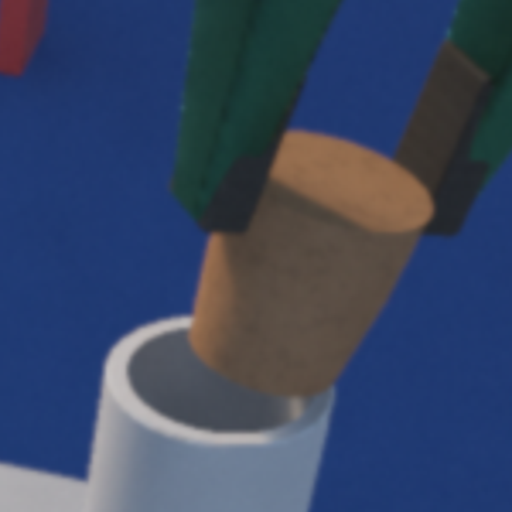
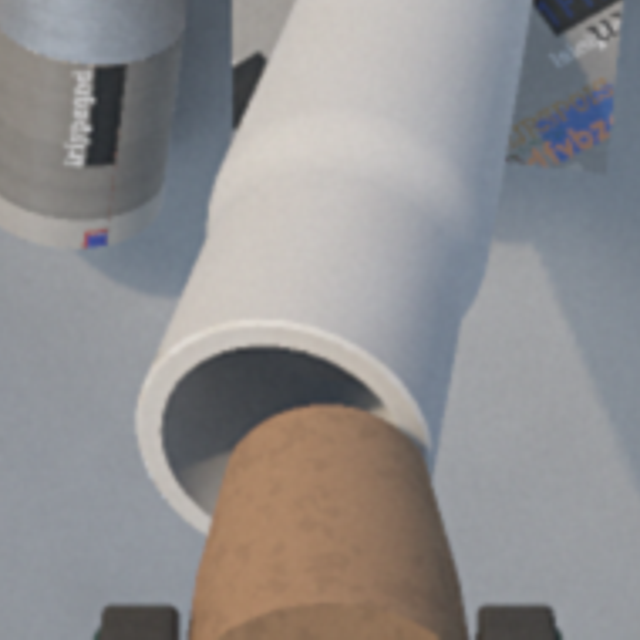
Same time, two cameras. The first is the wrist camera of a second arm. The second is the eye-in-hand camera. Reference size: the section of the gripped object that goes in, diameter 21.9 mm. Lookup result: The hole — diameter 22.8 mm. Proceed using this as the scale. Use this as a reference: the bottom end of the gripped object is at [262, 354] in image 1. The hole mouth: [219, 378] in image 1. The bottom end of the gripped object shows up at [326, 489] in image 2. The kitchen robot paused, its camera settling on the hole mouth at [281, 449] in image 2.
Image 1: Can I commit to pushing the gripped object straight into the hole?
Not yet. Swing the gripped object's tail end 9 degrees left and 5 degrees toward the camera, pivoting on its leading end. Move the gripped object 4.5 mm left and 1.9 mm toward the camera. Then push it straight in.
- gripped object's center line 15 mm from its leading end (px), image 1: [306, 248]
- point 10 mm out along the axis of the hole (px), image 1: [233, 311]
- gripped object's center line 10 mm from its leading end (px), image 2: [327, 575]
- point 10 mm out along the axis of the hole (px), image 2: [257, 529]
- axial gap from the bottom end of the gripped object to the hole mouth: 3.3 mm
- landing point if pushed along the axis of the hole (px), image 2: [333, 463]
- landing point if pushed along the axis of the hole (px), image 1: [258, 375]
